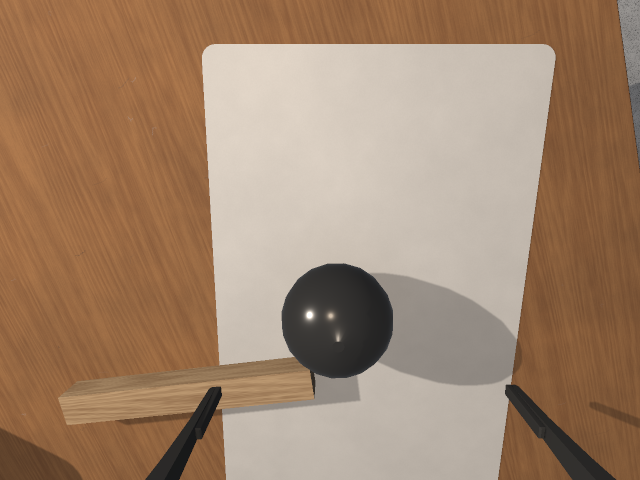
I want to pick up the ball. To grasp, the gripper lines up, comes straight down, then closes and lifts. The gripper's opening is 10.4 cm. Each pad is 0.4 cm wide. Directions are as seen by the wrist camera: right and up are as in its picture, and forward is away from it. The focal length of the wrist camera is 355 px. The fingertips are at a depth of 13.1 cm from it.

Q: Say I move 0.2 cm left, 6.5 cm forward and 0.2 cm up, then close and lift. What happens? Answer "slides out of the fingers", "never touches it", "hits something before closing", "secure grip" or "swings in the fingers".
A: slides out of the fingers

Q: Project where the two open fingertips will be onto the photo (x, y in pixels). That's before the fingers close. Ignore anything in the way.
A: (250, 337) and (438, 335)

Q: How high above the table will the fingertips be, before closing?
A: 6.1 cm

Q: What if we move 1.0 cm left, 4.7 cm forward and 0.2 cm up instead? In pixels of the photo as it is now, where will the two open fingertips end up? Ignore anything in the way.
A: (228, 347) and (436, 345)

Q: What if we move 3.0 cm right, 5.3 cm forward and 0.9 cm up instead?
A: (307, 330) and (509, 328)
